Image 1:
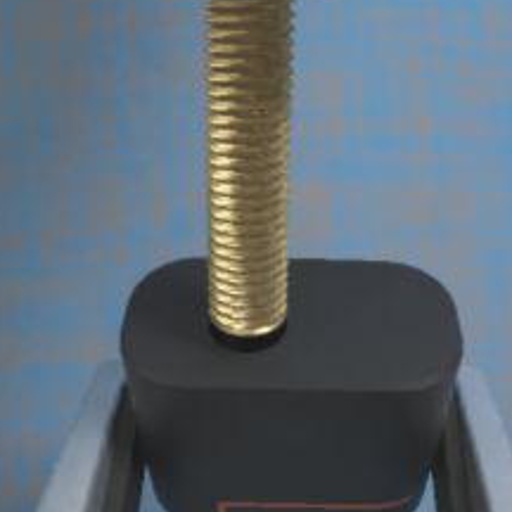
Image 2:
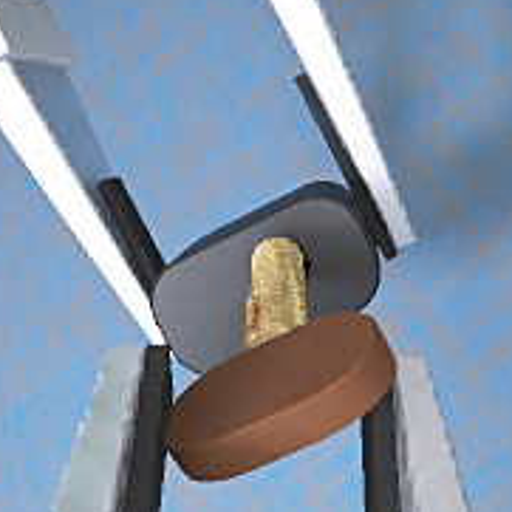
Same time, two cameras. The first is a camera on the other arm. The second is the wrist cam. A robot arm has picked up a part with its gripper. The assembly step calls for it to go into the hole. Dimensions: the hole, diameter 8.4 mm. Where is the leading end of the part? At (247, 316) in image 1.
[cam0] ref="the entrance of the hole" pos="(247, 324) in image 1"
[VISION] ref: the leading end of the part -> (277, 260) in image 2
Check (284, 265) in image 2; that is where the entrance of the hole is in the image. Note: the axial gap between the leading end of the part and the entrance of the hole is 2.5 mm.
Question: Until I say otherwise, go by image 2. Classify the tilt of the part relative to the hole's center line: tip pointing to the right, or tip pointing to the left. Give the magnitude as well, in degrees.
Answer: Left, 4°
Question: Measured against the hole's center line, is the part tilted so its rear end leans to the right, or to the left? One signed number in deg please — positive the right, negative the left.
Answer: 4
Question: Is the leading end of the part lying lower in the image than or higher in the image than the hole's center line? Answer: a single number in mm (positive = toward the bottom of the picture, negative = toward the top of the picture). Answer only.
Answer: -1.2
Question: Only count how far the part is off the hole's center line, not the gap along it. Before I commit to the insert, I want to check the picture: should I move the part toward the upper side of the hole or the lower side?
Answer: Move it toward the lower side in the picture.
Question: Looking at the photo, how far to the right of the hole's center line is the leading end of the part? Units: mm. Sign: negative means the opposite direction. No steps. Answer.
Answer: -0.8
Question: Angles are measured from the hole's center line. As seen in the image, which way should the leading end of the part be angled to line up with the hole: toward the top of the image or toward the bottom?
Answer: bottom
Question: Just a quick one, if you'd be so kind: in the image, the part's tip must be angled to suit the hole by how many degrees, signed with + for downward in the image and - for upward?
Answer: +10°
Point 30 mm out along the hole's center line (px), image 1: (240, 60)
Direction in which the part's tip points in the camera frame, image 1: [-0.04, 0.80, 0.60]
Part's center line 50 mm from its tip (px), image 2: (274, 427)
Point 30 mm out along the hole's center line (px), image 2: (265, 307)
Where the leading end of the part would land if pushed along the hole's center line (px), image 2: (279, 257)
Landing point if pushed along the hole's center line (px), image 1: (248, 333)
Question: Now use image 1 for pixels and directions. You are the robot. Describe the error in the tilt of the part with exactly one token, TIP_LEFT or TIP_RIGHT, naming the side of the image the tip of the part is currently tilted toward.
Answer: TIP_LEFT
